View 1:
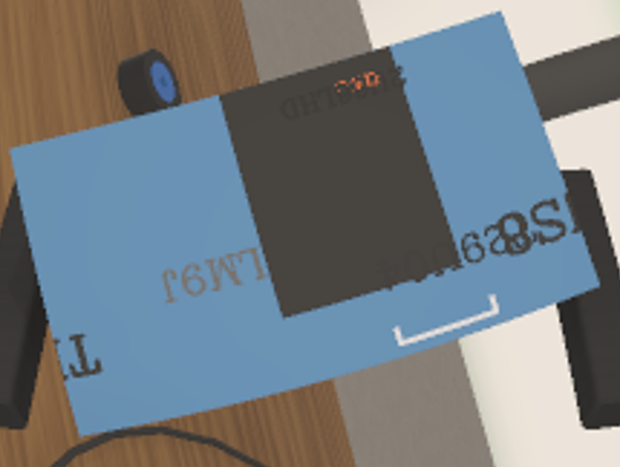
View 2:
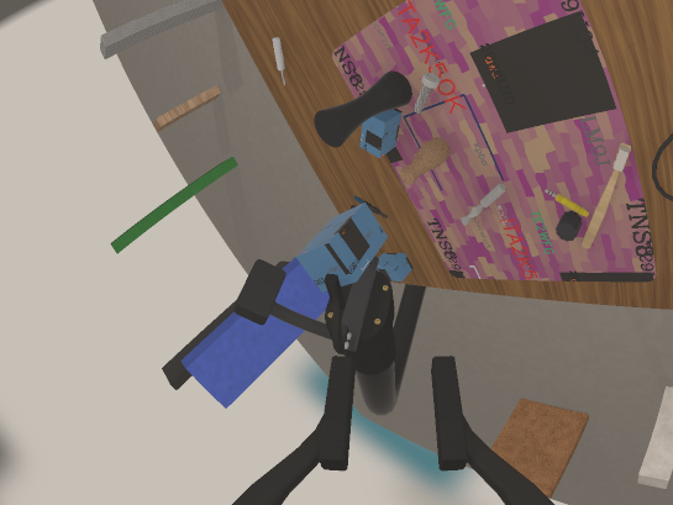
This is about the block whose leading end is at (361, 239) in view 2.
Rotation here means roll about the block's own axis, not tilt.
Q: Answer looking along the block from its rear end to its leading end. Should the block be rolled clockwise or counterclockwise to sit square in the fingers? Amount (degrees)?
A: clockwise, 16 deg
